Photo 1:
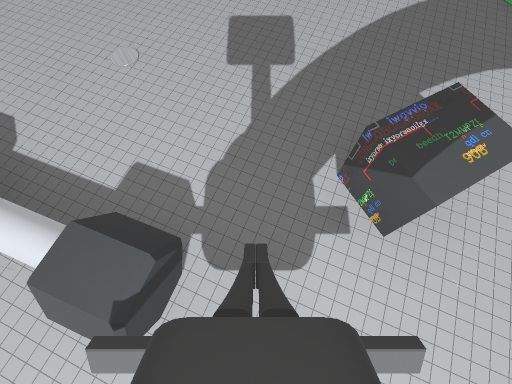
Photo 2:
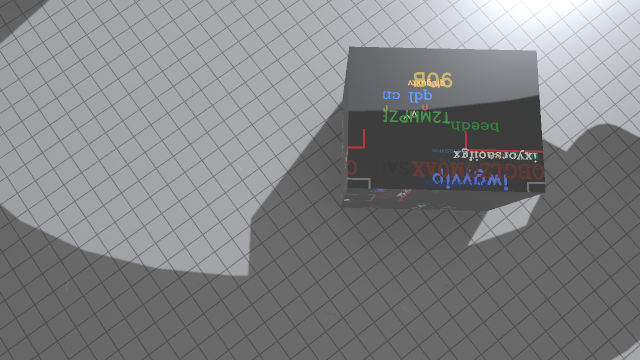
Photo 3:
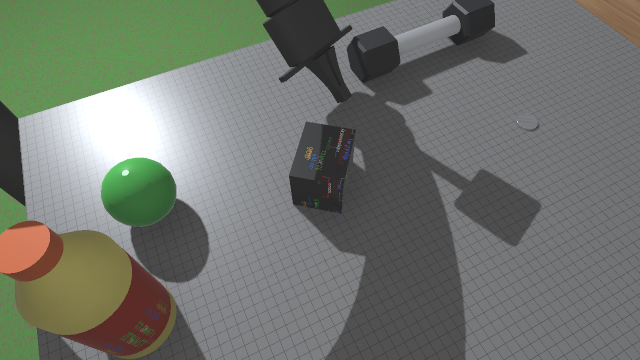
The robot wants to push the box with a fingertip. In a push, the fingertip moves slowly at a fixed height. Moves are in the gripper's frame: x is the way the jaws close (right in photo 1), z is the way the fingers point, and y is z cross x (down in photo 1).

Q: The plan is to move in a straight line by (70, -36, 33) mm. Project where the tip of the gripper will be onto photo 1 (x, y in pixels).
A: (364, 179)

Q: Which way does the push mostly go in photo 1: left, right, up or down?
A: right

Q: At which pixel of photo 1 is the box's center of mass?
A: (418, 163)

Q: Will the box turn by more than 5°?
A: Yes.

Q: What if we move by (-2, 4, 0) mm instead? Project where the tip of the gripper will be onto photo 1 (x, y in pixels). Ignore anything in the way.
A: (253, 262)

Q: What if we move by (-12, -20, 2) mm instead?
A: (233, 222)

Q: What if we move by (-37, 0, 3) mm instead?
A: (191, 252)

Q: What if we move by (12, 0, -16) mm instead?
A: (279, 272)

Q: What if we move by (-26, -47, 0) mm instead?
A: (205, 175)

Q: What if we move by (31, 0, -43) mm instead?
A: (330, 312)
